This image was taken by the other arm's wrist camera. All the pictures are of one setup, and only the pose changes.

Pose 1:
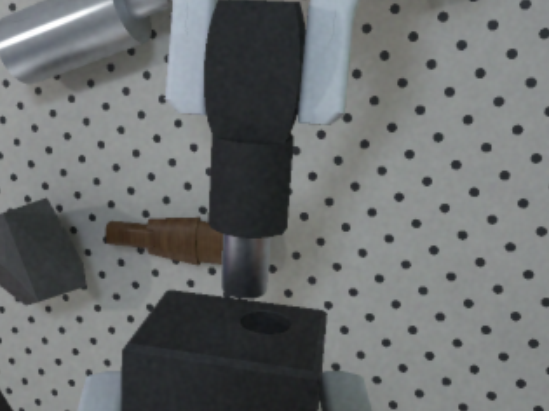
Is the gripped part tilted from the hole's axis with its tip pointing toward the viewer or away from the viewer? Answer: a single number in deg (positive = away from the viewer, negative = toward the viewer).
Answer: 2

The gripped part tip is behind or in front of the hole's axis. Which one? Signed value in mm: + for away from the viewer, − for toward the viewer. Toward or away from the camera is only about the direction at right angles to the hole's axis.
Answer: 6.9
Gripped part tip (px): [244, 288]

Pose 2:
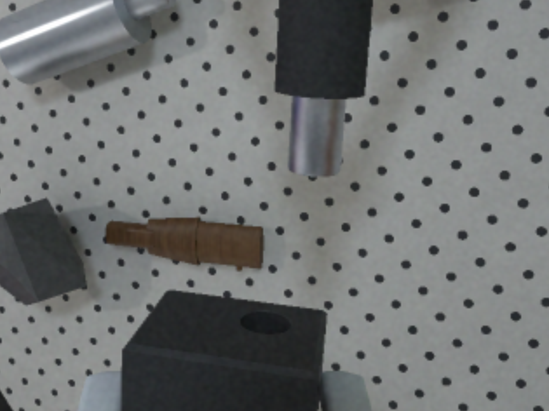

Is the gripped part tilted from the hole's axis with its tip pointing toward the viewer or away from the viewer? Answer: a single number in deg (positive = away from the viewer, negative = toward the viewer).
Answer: 1

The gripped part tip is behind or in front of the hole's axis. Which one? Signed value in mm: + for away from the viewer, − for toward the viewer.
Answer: -0.6
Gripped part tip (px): [313, 170]

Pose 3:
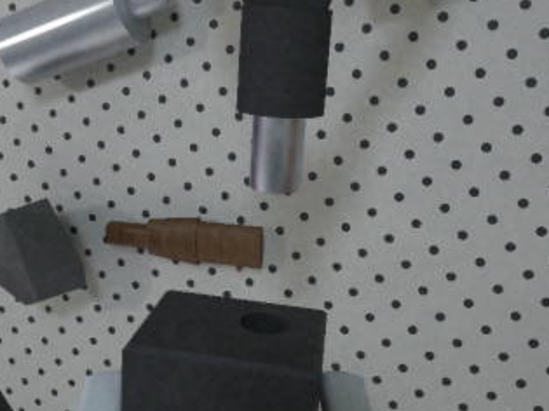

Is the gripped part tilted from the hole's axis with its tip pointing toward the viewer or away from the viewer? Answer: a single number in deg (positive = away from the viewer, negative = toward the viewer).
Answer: 0

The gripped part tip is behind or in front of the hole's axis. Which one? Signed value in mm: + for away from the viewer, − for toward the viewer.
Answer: 0.0
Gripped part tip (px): [274, 187]
